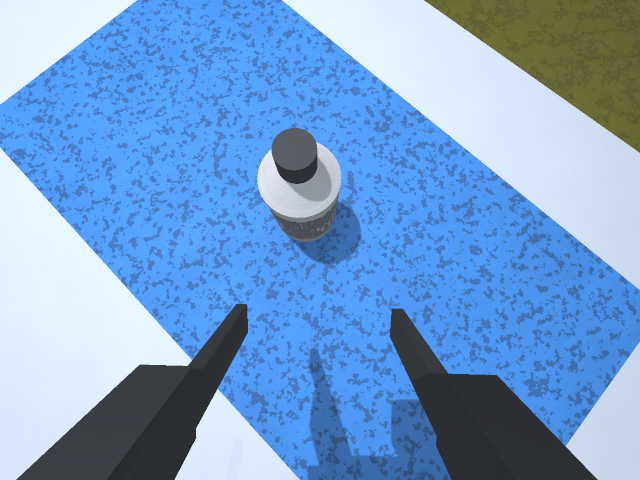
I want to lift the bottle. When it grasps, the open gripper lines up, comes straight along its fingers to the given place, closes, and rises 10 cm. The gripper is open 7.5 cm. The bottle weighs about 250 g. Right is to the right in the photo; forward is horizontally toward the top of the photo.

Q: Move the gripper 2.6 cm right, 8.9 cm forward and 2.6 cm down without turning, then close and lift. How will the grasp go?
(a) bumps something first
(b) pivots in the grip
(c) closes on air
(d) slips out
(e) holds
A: a

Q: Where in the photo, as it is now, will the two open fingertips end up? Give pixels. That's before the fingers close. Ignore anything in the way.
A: (303, 179) and (413, 182)
